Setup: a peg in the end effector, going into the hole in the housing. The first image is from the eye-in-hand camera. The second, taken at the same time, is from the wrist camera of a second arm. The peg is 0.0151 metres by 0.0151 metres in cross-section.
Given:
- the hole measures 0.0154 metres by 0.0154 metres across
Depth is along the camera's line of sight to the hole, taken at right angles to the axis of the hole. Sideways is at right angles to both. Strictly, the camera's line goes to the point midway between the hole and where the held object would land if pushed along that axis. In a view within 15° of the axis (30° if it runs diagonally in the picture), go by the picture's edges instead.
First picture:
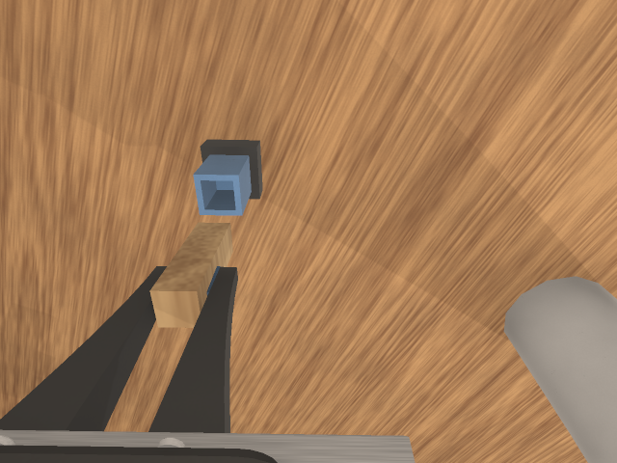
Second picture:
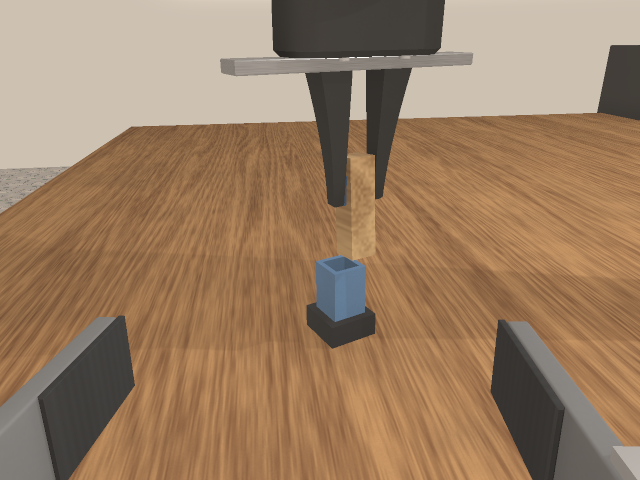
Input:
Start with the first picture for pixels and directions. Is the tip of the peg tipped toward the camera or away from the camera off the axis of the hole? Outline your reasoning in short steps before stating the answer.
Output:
If it were straight, the peg would be seen about 34° from end-on
It's seen about 30° from end-on
Its back end leans 34 - 30 = 4° toward the camera, so its tip points away from the camera
=> Away
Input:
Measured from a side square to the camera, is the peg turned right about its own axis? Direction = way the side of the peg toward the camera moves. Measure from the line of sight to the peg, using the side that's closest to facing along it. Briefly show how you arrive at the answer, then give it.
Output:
Across its tip, its midline runs from (200, 237) to (231, 237)
Square to the camera, that would run from (201, 229) to (230, 244)
So it's rolled about 30° left
=> No
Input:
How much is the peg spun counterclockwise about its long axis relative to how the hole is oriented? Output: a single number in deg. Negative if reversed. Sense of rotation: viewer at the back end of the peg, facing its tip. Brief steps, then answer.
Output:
Across its tip, its midline runs from (200, 237) to (231, 237)
Matched to the hole, that would run from (200, 236) to (231, 237)
So it's rolled about 0°
=> 0
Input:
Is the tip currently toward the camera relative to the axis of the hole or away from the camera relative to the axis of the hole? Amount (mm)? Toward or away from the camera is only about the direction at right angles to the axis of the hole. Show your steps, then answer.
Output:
The first picture: tip at (215, 237), hole at (218, 195)
The second picture: tip at (356, 253), hole at (340, 263)
Let g be the gap along the axis, d the offset away from the first picture's camera, and s the offset to the right in the first picture
s ≈ 7.8 mm
In the first picture it looks 17.7 mm out along the axis: 0.47 g + 0.88 d - 0.04 s = 17.7
In the second picture it looks 5.5 mm out along the axis: 0.91 g - 0.42 d + 0.02 s = 5.5
Solving: g = 12.3 mm, d = 13.9 mm
=> Away, 13.9 mm
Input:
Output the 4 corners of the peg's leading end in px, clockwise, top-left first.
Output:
(197, 222), (230, 222), (233, 251), (201, 250)
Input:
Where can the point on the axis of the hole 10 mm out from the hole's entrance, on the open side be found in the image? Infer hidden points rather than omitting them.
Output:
(213, 204)
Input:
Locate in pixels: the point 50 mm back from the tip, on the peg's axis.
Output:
(181, 302)
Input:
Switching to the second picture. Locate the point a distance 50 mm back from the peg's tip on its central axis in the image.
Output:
(354, 163)
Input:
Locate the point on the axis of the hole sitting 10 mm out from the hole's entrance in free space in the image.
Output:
(340, 248)
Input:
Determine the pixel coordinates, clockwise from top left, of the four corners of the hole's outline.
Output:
(322, 262), (344, 256), (359, 265), (336, 271)
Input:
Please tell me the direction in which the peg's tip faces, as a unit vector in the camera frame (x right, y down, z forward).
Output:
[0.04, 0.95, 0.31]
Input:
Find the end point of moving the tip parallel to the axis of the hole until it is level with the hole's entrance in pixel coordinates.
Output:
(355, 274)
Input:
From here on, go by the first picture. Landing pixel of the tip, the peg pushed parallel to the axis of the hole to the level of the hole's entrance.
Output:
(221, 224)
